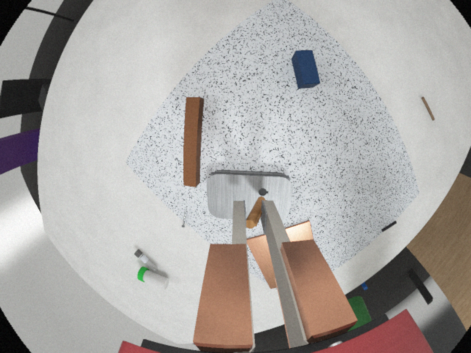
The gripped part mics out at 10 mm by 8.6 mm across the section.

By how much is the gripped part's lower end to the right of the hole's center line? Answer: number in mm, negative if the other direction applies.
-2

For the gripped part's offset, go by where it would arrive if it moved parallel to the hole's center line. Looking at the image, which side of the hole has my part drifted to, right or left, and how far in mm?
Left, 2 mm
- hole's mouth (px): (262, 192)

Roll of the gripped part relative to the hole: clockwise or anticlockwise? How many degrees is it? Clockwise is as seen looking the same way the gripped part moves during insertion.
Can't tell exactly from this view: probably between 19 degrees clockwise and 9 degrees anticlockwise. A closer look or another angle would help.
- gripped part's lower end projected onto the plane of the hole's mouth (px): (261, 195)
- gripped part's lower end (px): (261, 200)

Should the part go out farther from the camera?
No
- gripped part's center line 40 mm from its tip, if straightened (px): (262, 221)
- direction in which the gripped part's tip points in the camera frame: [0.31, -0.30, 0.90]
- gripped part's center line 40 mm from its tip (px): (251, 220)

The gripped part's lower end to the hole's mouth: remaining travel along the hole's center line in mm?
Hard to tell from this far: probably 2 to 21 mm. A closer look would settle it.

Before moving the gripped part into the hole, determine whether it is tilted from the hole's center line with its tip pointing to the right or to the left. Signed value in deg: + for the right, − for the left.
13

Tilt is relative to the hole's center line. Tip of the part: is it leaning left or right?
Right.
